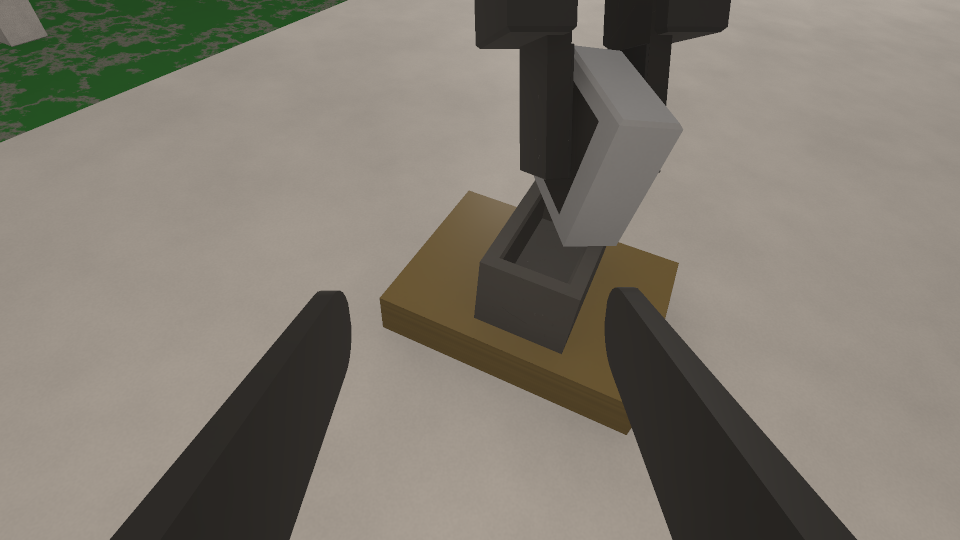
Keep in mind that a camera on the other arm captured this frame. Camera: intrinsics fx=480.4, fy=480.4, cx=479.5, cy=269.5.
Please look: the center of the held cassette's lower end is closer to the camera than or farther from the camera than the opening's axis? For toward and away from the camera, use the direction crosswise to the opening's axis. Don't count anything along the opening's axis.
Farther

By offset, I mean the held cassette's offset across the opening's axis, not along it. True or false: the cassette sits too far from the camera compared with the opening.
True

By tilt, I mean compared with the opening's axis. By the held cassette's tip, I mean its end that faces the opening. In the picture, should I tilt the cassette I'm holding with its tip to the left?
No

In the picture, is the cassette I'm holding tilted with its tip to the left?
Yes

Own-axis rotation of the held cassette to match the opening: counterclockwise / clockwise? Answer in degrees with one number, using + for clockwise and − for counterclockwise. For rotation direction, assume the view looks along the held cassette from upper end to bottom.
36.8

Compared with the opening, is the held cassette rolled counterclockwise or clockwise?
Counterclockwise

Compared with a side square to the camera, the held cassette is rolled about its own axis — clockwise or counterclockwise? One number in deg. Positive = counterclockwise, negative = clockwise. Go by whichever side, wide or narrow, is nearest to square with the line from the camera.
33.4
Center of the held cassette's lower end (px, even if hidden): x=568, y=204
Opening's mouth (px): x=557, y=227
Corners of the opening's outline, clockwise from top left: x=549, y=183, x=605, y=201, x=568, y=281, x=503, y=257
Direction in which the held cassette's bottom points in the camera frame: [-0.19, 0.65, 0.73]
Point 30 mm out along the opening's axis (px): x=581, y=134
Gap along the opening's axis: 2.4 mm
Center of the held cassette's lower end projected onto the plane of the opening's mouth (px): x=566, y=211
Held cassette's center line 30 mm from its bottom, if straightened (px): x=593, y=110
